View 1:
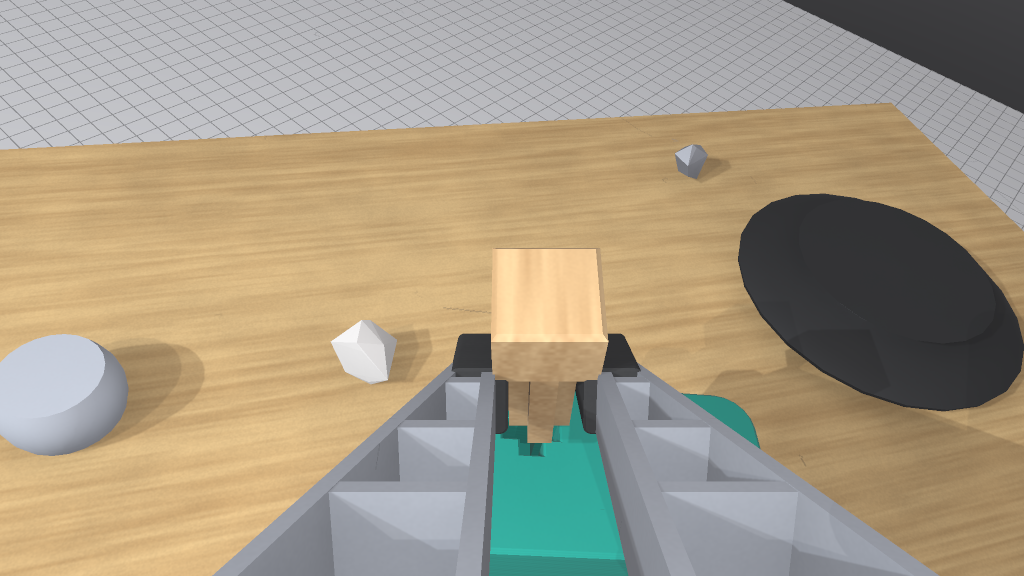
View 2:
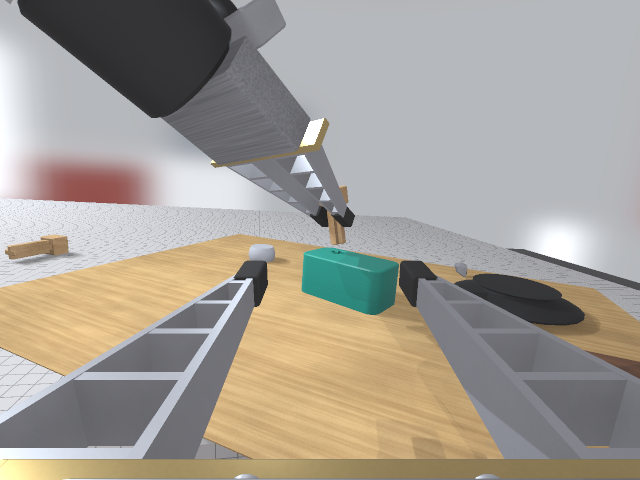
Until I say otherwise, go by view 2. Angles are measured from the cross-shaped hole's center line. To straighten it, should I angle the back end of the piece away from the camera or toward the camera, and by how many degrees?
Away from the camera, 2 degrees
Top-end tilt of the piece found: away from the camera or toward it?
The top end is tilted 2° toward the camera.
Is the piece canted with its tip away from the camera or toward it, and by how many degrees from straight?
Tip away from the camera, 2°
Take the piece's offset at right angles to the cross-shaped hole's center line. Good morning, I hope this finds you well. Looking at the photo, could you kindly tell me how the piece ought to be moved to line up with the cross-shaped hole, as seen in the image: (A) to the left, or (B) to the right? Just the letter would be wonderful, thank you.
B
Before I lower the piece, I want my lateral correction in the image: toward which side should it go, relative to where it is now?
The right.
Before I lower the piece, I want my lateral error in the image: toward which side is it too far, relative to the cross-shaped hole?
The left.
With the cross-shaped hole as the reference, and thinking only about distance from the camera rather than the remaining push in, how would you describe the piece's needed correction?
Further from the camera
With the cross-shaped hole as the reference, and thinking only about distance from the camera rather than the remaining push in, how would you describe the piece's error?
Closer to the camera than the target
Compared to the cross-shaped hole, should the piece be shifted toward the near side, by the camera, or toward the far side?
Toward the far side, 2.0 mm.
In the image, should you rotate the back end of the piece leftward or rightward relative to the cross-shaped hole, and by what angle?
Rightward, 11°
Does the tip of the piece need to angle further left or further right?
Further left
